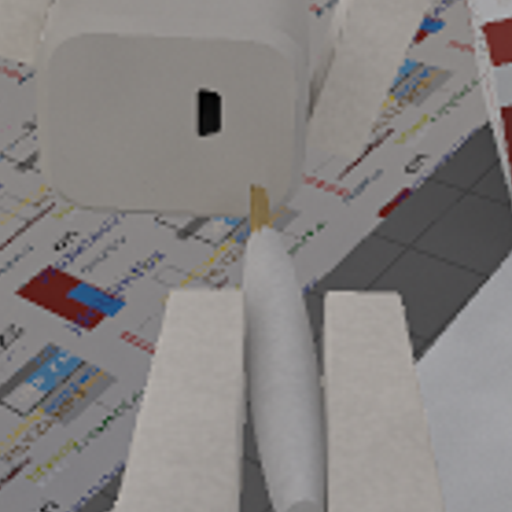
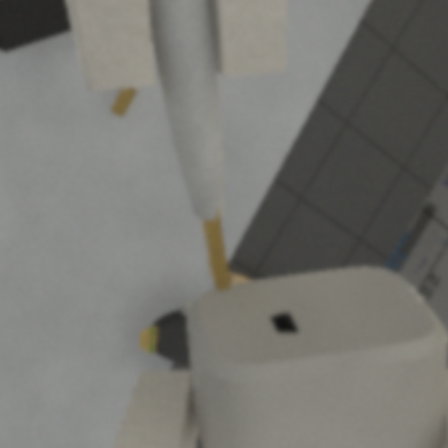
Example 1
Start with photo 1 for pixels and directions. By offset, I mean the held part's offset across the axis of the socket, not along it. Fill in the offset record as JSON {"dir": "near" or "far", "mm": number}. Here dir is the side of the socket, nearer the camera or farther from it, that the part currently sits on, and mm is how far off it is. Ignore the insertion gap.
{"dir": "far", "mm": 9.3}
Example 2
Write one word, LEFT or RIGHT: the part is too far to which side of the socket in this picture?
RIGHT
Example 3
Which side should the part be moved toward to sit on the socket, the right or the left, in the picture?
left
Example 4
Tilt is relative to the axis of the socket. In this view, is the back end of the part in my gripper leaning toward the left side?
No
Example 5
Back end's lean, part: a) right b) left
a
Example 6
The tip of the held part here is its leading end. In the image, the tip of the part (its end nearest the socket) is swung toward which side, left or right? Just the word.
left
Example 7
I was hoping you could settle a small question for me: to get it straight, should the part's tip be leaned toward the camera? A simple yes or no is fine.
Yes
